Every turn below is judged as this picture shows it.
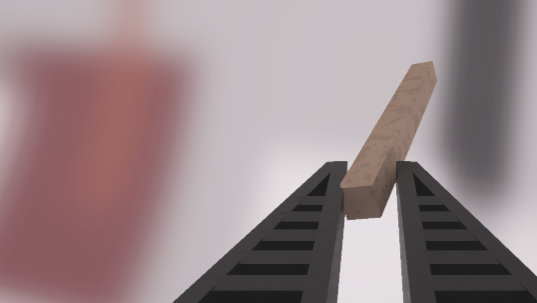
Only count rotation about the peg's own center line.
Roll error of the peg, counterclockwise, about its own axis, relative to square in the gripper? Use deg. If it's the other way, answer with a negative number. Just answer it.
15
